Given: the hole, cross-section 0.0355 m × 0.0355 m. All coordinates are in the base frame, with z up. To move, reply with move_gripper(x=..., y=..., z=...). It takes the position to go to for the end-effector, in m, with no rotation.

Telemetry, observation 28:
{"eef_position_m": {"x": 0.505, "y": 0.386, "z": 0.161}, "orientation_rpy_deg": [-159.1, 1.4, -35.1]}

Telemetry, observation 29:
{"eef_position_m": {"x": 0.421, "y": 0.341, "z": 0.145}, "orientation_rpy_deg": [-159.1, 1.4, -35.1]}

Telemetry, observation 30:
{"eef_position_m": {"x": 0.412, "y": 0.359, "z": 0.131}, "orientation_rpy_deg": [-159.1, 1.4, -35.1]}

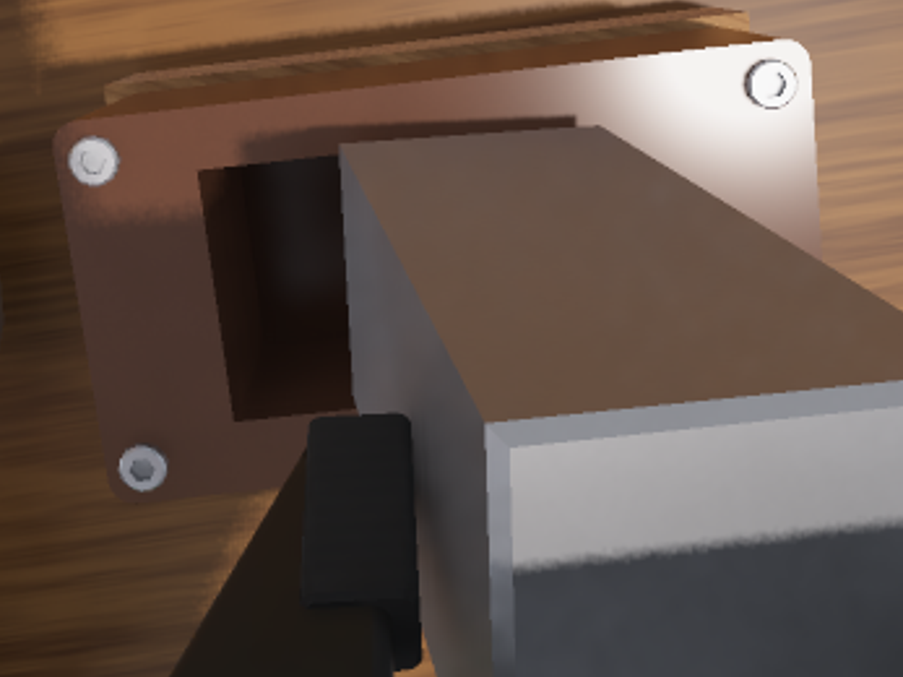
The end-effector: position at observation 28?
{"x": 0.505, "y": 0.386, "z": 0.161}

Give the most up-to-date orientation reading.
[-159.1, 1.4, -35.1]
